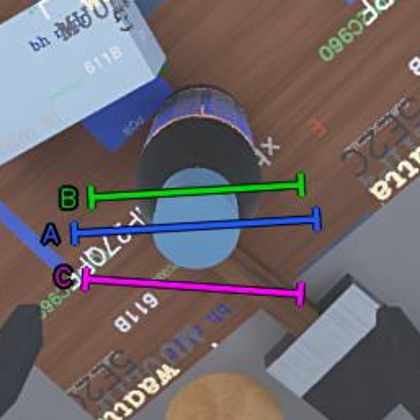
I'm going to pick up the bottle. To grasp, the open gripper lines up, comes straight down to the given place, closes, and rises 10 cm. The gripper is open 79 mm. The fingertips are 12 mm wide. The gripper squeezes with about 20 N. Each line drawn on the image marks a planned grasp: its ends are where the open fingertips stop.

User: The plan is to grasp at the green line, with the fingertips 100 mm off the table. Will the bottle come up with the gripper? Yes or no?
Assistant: Yes
